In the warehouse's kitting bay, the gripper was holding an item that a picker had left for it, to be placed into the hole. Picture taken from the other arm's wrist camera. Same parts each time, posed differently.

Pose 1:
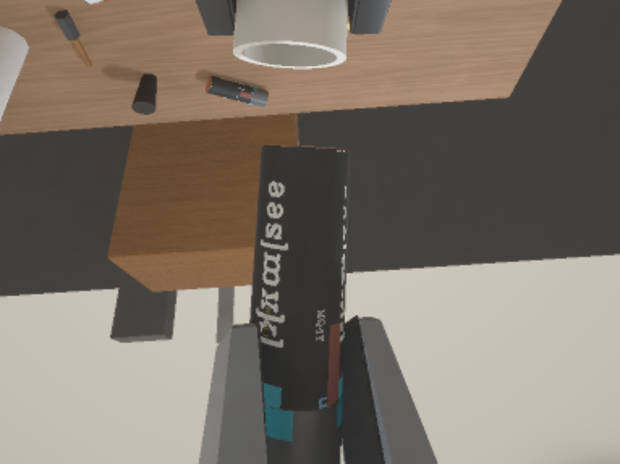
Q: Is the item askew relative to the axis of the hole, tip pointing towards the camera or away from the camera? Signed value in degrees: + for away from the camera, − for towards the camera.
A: 0
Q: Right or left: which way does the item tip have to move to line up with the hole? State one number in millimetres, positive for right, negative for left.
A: -5.0
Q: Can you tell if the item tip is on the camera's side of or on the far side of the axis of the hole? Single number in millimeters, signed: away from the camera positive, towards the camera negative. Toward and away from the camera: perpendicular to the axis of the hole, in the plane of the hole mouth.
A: 2.4

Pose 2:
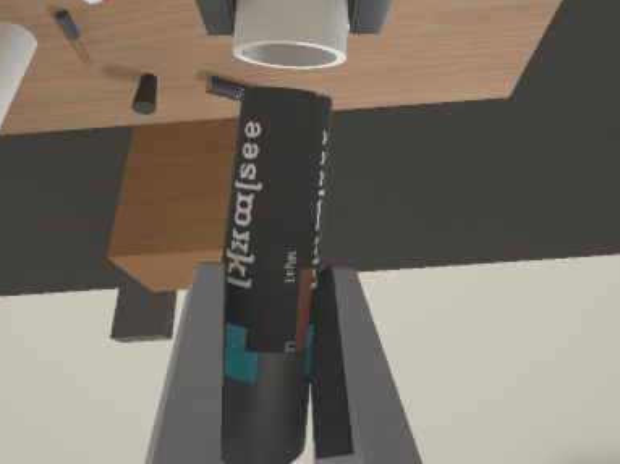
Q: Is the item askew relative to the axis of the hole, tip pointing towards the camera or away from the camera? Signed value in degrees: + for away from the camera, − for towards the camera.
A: 1
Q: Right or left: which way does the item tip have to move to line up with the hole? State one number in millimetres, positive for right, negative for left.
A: -0.1
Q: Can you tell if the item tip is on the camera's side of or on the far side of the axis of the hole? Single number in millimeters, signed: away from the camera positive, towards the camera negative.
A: -2.3

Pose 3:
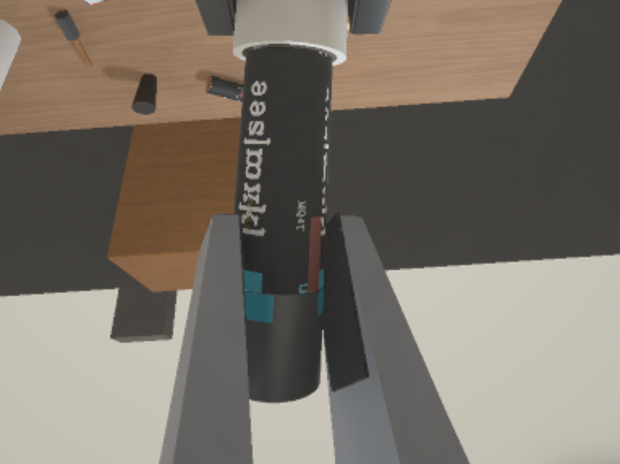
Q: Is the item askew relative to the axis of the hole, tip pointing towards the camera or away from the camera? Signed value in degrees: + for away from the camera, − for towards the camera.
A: 0
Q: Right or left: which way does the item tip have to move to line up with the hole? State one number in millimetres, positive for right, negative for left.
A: 0.0
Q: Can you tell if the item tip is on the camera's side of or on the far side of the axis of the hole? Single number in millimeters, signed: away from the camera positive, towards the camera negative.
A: 0.0
